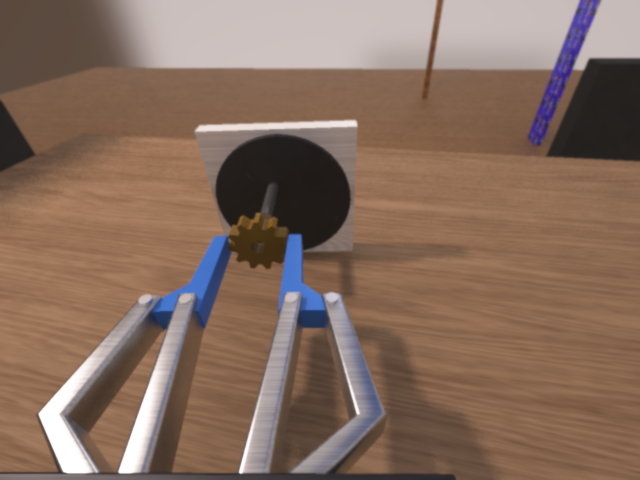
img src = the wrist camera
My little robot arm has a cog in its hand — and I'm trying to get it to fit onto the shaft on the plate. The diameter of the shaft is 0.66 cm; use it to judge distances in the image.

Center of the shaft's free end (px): (265, 217)
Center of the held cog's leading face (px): (260, 237)
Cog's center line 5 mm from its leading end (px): (259, 244)
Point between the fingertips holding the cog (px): (259, 243)
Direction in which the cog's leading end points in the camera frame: [0.01, -0.63, 0.78]
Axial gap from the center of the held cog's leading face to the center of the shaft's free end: 21.5 mm
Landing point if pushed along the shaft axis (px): (266, 213)

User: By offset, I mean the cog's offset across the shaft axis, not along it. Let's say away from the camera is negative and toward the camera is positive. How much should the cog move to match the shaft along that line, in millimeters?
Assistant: -3.0 mm
